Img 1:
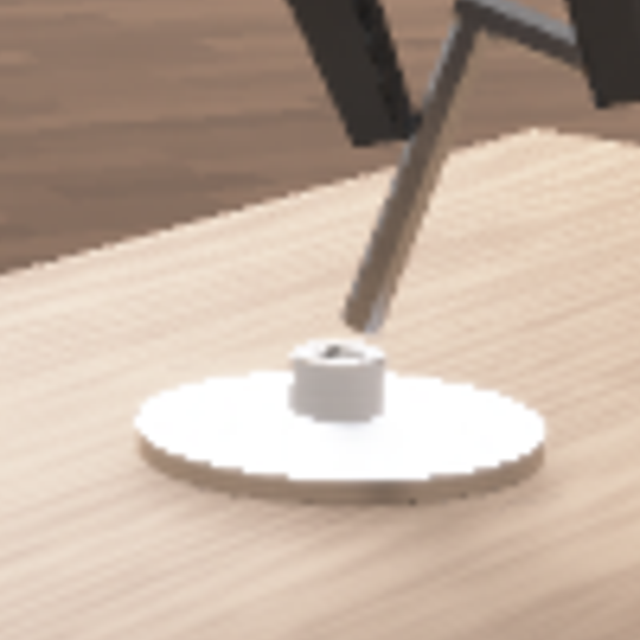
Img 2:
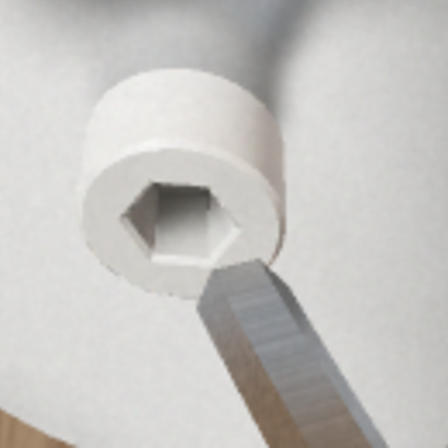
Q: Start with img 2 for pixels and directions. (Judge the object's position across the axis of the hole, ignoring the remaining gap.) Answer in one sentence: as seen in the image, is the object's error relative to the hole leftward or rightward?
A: Its error is rightward.
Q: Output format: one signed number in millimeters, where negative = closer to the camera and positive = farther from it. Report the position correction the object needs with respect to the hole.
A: -1.6
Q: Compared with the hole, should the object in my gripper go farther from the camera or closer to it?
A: It should go closer to the camera.
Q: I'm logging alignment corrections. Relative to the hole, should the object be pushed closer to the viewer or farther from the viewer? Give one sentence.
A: It should be pushed closer to the viewer.
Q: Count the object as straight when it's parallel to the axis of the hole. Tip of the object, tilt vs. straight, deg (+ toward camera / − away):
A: -7°
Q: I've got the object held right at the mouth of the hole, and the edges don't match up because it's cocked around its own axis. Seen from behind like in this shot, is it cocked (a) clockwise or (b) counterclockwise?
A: b
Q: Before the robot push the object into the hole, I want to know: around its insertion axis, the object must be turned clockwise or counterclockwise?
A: Clockwise
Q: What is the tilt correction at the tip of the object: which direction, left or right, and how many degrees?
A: Right, 17°
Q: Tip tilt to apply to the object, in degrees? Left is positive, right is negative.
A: -17°
